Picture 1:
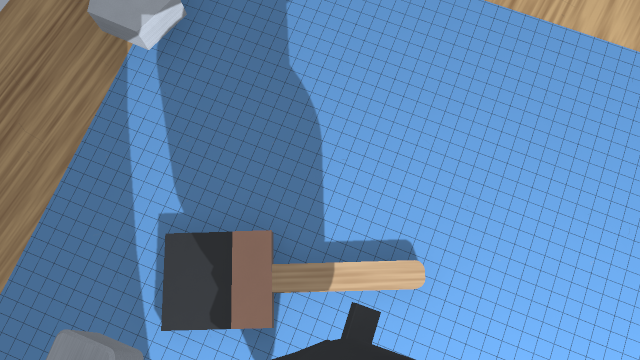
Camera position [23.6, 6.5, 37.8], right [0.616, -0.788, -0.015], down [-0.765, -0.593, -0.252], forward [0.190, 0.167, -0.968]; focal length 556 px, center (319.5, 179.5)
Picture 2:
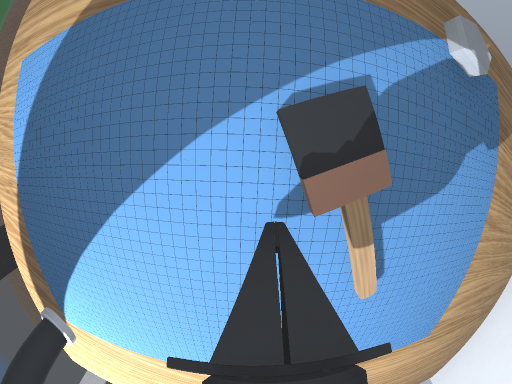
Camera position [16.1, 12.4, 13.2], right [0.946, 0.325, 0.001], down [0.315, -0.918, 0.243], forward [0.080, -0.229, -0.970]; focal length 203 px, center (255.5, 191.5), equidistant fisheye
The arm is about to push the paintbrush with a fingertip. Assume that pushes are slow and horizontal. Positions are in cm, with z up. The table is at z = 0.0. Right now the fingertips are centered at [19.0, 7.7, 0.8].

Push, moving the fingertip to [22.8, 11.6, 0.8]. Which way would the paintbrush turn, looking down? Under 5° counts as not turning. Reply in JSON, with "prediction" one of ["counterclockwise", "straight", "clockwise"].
{"prediction": "straight"}

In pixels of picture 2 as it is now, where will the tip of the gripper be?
[345, 189]

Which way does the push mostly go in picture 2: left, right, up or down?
right

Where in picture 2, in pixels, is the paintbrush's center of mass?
[350, 188]

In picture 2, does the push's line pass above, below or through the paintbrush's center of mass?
Through it

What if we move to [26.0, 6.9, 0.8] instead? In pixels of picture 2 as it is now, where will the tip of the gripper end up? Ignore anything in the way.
[352, 257]

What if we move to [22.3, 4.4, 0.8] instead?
[298, 274]

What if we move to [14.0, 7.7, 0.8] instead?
[202, 201]
